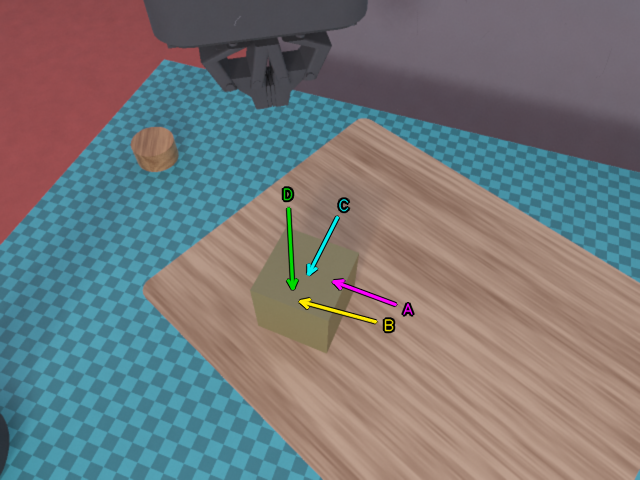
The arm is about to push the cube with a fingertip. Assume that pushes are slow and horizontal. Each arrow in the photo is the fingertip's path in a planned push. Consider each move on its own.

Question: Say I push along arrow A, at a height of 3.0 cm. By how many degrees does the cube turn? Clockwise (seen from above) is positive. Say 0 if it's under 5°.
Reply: -20

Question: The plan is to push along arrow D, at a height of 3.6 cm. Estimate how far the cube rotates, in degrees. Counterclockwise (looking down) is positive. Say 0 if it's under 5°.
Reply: 31
